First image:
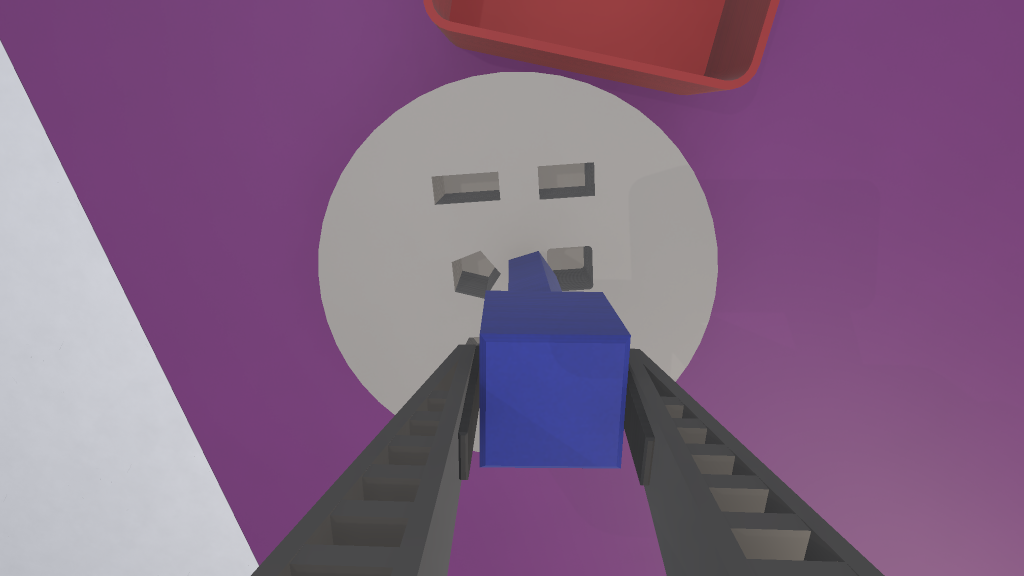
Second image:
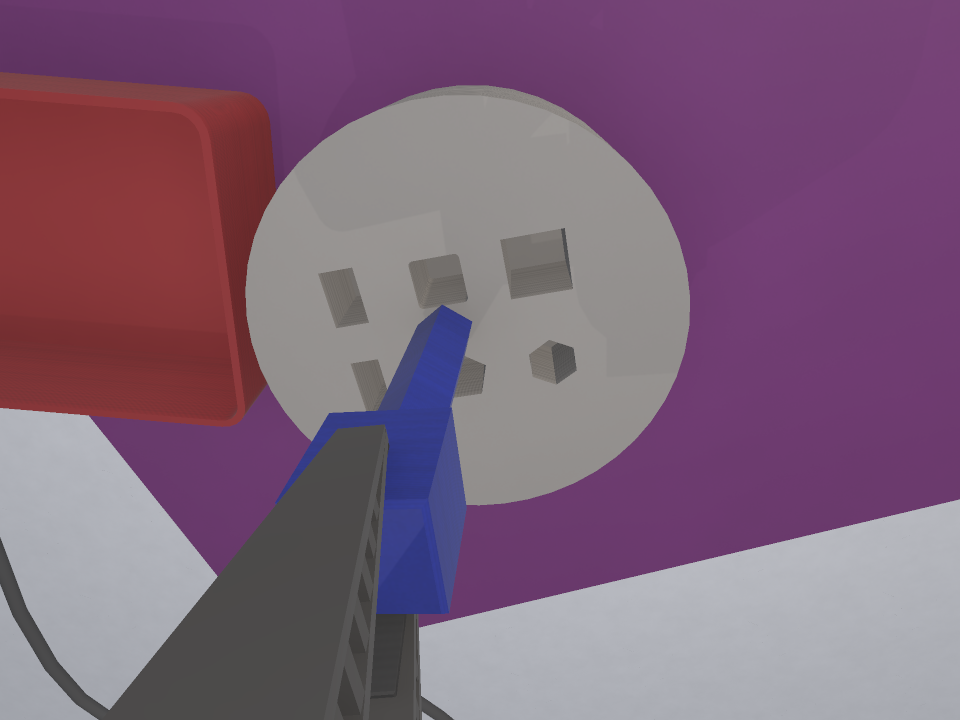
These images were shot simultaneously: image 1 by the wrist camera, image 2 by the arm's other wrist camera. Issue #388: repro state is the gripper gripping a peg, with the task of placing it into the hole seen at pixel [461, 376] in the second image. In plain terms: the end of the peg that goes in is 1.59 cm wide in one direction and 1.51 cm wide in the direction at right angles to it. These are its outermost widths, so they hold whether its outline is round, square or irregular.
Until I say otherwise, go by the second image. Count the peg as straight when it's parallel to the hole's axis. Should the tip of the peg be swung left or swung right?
It should be swung left.
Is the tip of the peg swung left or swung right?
It's swung right.
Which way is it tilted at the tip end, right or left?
right
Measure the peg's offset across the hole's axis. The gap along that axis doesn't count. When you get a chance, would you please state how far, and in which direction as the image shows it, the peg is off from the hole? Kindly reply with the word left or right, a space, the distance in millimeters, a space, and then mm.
left 7 mm
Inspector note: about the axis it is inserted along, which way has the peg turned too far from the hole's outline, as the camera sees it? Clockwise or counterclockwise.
clockwise
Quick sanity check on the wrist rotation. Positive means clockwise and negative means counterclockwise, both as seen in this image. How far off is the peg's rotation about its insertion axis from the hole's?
5°
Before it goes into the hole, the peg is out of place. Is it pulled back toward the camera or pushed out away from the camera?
Pulled back
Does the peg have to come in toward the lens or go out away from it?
out
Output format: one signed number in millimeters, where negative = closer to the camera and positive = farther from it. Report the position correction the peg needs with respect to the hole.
17
